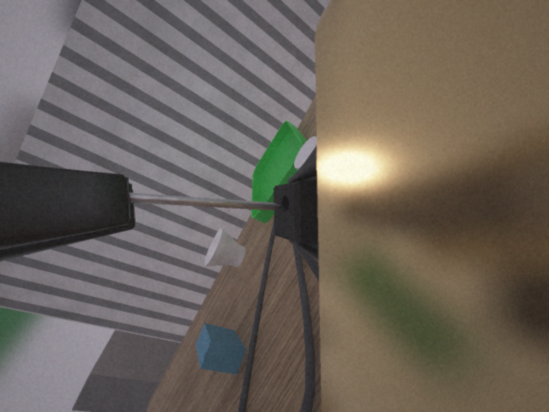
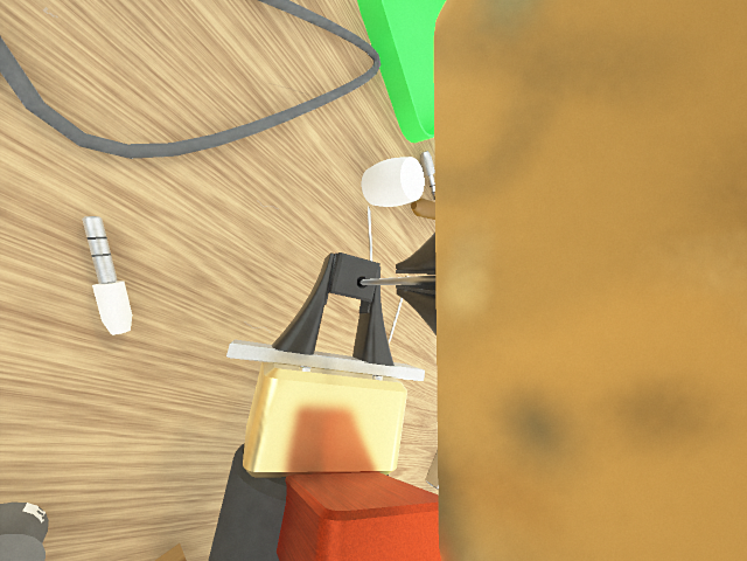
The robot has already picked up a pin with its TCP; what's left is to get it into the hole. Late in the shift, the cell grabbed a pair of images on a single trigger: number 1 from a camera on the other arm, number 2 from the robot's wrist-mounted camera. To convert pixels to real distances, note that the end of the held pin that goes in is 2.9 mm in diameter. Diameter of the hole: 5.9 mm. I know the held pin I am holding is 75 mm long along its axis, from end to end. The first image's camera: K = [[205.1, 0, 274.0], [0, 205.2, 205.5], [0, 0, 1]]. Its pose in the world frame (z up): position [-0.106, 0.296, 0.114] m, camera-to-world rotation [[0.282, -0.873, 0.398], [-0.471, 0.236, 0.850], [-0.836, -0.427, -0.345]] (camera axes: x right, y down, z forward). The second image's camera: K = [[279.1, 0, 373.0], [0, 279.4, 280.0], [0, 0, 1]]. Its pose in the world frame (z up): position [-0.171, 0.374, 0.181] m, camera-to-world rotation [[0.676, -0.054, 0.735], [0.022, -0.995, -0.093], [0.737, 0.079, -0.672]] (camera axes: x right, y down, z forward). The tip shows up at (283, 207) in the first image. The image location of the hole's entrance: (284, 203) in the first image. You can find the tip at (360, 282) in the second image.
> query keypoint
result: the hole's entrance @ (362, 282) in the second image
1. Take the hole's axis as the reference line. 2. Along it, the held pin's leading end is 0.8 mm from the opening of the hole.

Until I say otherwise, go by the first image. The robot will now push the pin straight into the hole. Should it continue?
Not yet. Swing the pin's tail end 5° toward the bottom of the picture and 3° to the near side, pivoting on its tip. Shift the pin 1.3 mm toward the top of the picture. Then push it straight in.
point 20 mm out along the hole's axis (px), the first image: (232, 205)
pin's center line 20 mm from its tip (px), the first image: (230, 203)
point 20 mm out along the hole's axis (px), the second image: (377, 283)
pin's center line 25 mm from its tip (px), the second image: (384, 281)
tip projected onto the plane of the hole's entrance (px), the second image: (359, 282)
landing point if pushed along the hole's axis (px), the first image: (285, 207)
